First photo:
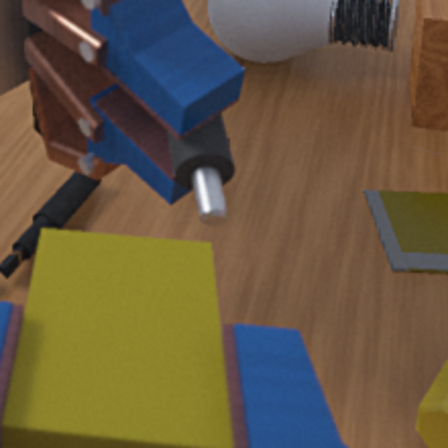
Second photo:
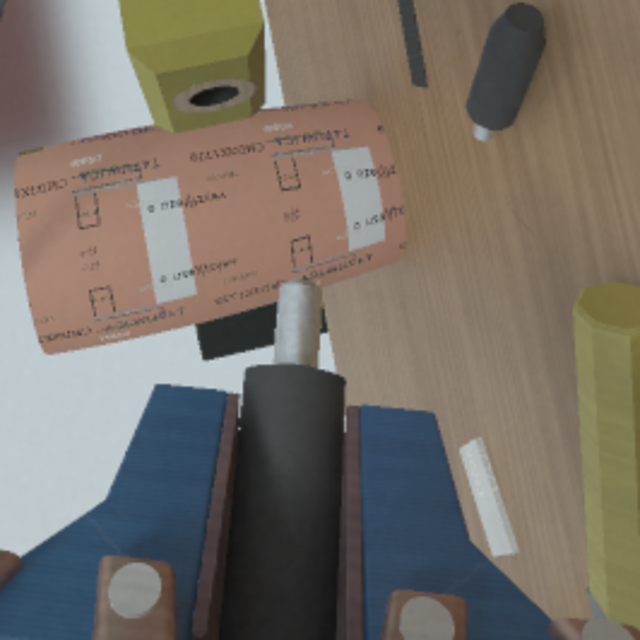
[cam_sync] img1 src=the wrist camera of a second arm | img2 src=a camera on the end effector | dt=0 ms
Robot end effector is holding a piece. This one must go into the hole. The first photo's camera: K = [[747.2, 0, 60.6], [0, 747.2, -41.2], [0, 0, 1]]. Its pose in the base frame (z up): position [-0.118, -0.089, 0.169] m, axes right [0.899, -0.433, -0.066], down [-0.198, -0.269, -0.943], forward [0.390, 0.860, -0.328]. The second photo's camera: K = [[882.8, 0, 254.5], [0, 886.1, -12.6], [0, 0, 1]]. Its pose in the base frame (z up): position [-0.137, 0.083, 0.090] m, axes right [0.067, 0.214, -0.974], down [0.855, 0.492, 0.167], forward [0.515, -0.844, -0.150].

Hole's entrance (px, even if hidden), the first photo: (123, 266)
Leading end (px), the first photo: (214, 221)
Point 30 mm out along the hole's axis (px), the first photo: (128, 158)
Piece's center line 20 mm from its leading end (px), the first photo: (197, 137)
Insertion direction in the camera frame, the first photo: [-0.11, 0.34, -0.93]
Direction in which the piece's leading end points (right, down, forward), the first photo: [0.02, 0.61, -0.79]
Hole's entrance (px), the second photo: (214, 96)
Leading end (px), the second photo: (301, 283)
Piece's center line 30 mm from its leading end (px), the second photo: (282, 563)
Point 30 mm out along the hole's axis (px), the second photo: (267, 360)
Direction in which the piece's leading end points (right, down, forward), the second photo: [0.10, -0.82, 0.56]
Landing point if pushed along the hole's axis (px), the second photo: (266, 128)
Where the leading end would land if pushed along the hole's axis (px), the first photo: (225, 306)
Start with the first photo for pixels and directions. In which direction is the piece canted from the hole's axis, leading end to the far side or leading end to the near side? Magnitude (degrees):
Far side, 18.1°
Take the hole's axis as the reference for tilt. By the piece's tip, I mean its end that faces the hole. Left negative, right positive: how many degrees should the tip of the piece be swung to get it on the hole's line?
-6.0°
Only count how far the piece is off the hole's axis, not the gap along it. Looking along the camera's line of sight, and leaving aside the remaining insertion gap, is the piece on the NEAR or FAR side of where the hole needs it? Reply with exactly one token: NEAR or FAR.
FAR
